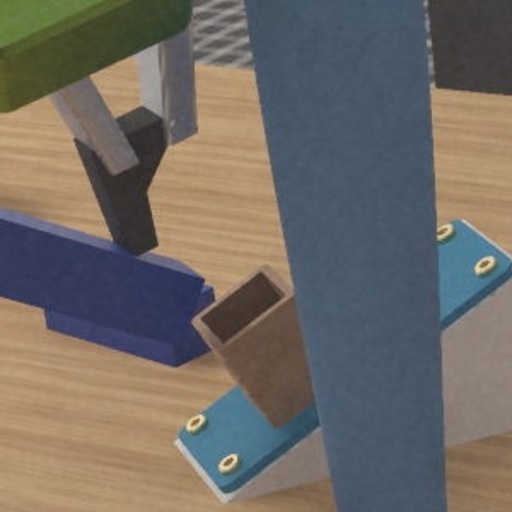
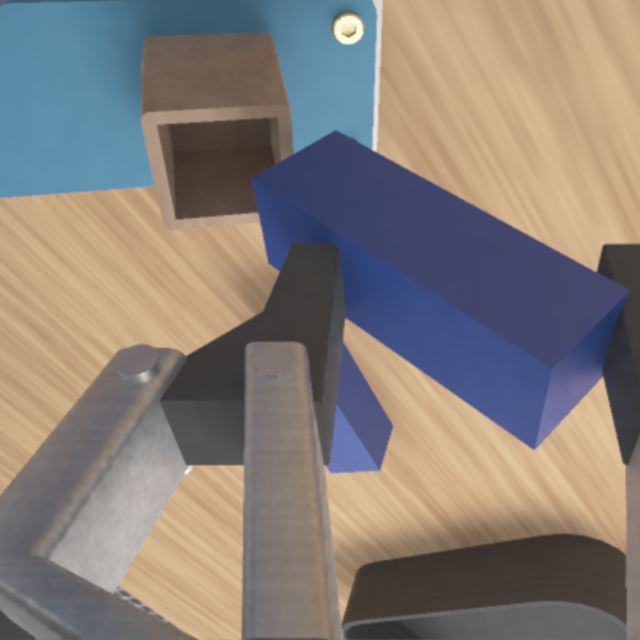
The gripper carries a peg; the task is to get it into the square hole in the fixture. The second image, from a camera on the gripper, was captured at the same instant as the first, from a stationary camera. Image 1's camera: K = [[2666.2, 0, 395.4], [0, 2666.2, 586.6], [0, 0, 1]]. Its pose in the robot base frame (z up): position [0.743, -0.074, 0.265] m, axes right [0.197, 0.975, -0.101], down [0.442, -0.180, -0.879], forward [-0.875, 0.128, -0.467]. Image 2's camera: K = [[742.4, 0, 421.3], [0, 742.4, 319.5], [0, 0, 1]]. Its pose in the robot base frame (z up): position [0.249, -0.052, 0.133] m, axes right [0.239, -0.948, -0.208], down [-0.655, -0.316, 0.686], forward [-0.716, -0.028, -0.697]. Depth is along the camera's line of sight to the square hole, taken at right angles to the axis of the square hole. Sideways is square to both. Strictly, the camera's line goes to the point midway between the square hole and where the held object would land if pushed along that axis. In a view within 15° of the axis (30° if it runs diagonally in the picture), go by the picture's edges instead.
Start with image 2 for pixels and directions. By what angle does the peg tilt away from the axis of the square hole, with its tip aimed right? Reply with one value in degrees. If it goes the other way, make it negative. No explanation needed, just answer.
-34

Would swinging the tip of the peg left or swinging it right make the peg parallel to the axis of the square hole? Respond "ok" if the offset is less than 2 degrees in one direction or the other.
right

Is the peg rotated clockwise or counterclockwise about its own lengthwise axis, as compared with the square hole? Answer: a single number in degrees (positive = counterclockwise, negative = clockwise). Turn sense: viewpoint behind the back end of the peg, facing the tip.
4

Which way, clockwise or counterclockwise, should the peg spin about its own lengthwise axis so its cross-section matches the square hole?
clockwise
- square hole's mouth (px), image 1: (242, 306)
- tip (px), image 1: (181, 304)
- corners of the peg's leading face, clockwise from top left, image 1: (180, 261), (205, 279), (181, 347), (157, 328)
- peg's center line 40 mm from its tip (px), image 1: (20, 257)
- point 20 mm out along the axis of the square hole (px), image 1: (195, 242)
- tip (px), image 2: (301, 197)
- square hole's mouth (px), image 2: (224, 170)
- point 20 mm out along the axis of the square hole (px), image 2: (234, 249)
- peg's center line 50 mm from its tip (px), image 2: (569, 365)
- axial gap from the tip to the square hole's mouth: 10.5 mm
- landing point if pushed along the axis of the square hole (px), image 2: (292, 159)
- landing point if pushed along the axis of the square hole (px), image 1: (206, 337)

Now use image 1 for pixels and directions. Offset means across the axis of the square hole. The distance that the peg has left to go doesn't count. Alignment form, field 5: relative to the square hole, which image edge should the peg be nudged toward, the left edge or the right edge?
Right edge

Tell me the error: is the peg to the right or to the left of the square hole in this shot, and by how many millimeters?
To the left, 11.0 millimeters

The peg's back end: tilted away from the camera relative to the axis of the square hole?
no
